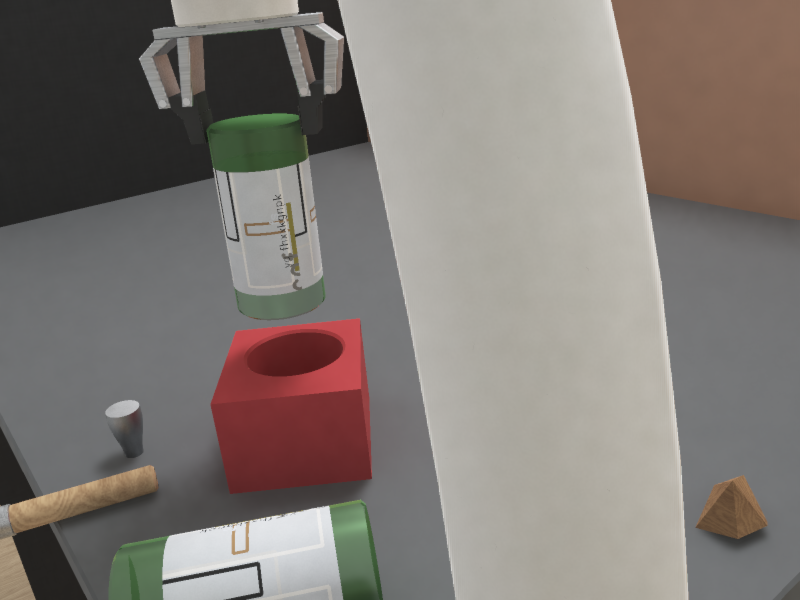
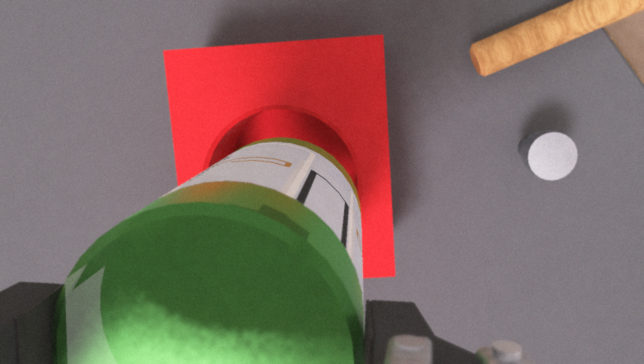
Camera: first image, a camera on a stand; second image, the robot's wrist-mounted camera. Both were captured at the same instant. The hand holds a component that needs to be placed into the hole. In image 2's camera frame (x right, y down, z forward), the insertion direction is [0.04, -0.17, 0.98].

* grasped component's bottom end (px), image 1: (282,302)
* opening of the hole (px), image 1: (294,351)
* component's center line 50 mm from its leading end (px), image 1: (272,234)
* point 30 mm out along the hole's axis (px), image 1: (288,312)
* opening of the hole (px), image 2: (281,186)
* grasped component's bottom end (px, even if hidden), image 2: (282,214)
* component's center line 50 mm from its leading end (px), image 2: (263,250)
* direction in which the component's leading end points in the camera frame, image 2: [0.06, -0.17, 0.98]
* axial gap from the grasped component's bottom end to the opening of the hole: 36 mm
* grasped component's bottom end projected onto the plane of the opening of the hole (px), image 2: (291,196)
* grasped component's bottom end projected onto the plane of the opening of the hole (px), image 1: (289,348)

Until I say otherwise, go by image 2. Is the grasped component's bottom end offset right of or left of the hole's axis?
right

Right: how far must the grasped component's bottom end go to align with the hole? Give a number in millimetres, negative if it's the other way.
-4

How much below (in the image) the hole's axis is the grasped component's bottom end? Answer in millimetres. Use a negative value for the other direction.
5

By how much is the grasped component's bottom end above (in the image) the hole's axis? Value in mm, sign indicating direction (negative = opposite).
-5

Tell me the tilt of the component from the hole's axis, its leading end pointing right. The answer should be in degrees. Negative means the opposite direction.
1
